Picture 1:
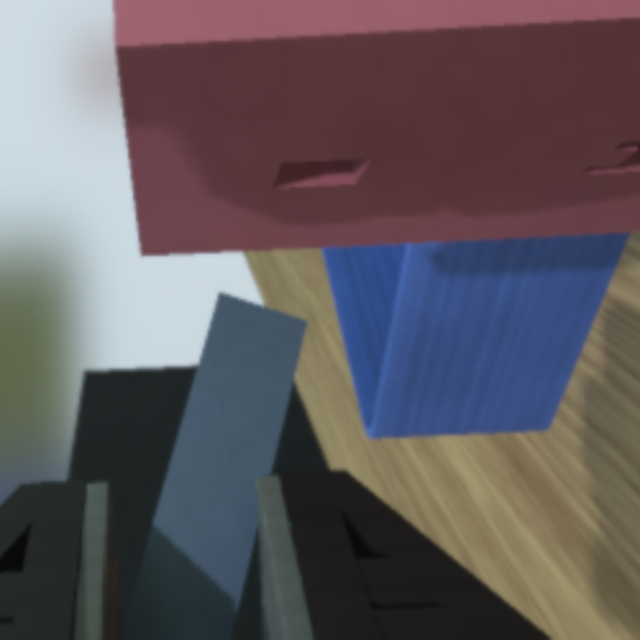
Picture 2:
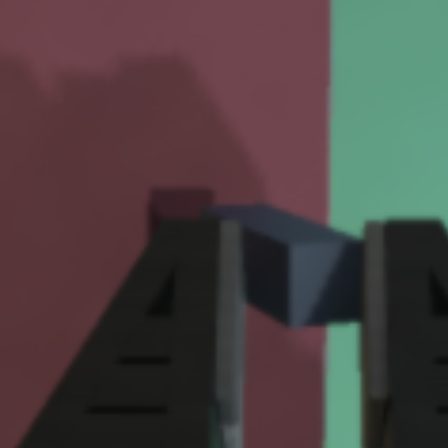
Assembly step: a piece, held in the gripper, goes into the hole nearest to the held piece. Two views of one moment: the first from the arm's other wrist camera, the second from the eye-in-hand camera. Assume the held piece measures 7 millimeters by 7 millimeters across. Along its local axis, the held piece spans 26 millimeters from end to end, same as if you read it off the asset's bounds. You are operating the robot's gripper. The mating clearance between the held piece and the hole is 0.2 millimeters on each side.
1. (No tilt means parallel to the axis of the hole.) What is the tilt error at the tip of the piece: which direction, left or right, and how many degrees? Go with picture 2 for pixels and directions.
Left, 21°

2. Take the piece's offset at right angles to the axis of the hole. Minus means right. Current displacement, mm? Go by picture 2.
-6 mm

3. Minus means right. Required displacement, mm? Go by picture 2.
6 mm

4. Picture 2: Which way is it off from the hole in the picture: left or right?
Right
